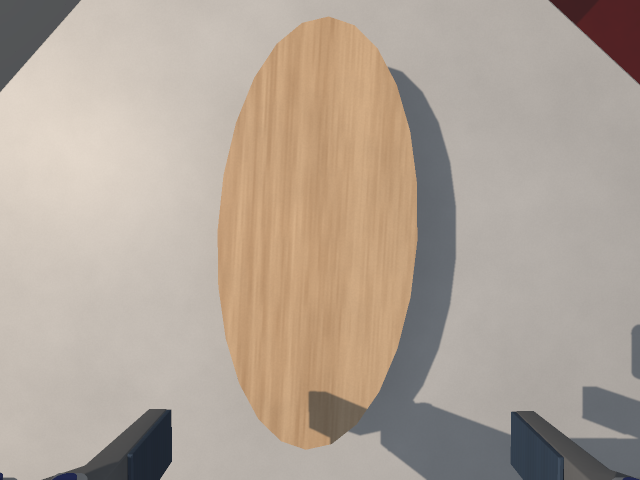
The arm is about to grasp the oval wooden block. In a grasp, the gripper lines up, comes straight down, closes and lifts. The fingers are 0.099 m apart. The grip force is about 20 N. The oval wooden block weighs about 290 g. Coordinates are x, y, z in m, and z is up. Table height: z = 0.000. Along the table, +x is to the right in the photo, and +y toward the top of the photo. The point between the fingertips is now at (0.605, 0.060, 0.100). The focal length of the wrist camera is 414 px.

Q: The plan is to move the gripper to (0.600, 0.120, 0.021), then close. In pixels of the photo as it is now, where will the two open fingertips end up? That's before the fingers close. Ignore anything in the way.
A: (219, 230) and (426, 230)

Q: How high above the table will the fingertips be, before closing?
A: 0.021 m

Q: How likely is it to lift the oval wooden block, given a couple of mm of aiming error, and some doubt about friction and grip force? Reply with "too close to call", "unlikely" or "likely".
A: likely

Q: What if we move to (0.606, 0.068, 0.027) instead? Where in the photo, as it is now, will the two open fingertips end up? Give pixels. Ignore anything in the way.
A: (230, 343) and (442, 343)
